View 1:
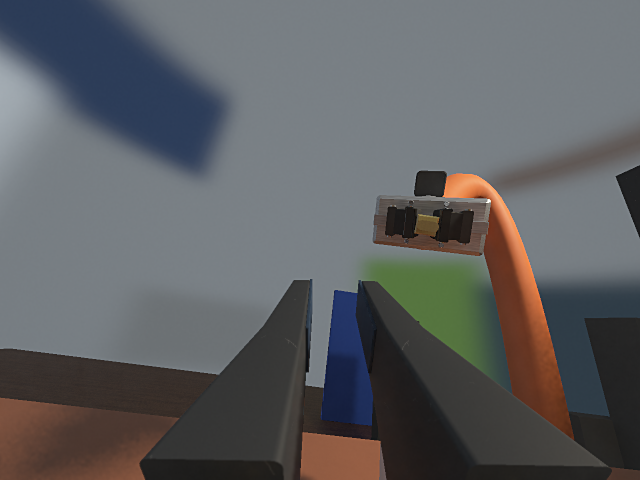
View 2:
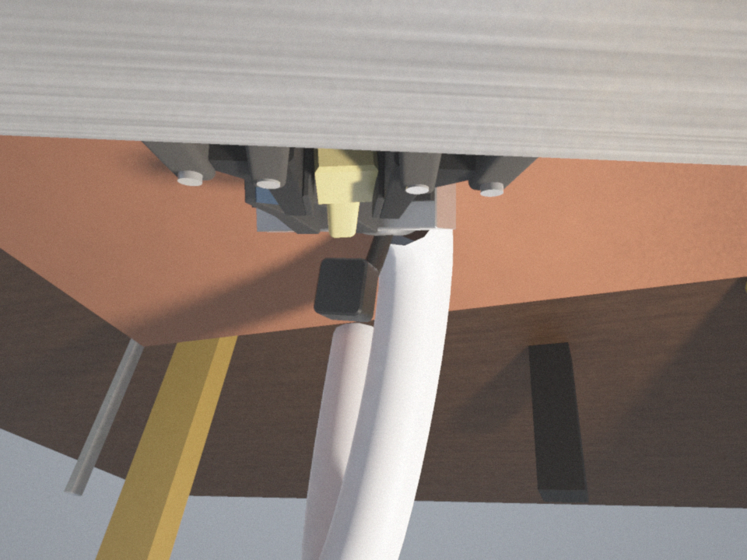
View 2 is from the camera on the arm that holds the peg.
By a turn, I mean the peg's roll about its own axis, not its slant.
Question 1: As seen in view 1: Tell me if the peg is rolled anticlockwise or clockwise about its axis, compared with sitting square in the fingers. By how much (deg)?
5° clockwise

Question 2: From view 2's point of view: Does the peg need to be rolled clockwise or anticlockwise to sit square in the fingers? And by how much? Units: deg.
5° clockwise

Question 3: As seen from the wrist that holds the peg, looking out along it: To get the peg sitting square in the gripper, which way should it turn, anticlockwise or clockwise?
Clockwise
